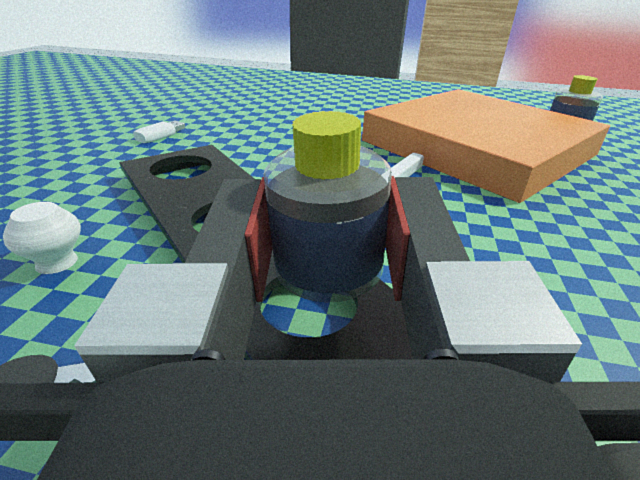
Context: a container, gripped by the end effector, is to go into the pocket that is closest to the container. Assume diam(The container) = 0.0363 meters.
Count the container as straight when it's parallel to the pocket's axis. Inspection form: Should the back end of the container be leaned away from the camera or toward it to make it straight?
The back end should be leaned 3° away from the camera.
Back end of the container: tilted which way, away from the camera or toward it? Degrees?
Toward the camera, 3°
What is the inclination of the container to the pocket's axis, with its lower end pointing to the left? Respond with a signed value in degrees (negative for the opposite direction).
-3
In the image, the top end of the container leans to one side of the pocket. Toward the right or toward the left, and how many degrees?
Toward the left, 3°
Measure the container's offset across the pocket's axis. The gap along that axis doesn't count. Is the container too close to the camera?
Yes.
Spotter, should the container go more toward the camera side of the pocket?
No
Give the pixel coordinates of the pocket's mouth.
(309, 299)
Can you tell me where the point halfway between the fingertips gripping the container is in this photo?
(328, 208)
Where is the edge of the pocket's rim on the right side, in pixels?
(357, 301)
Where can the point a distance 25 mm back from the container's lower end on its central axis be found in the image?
(328, 204)
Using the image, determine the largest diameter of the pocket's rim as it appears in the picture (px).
98 px
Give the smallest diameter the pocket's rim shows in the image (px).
68 px
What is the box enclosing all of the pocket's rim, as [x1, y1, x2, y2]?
[259, 269, 357, 337]
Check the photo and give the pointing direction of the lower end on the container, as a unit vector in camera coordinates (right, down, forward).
[0.02, 0.81, 0.59]
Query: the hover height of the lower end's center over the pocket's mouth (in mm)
20.3 mm
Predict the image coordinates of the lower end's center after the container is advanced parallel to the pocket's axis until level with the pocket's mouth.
(327, 311)
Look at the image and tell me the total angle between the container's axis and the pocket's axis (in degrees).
4°
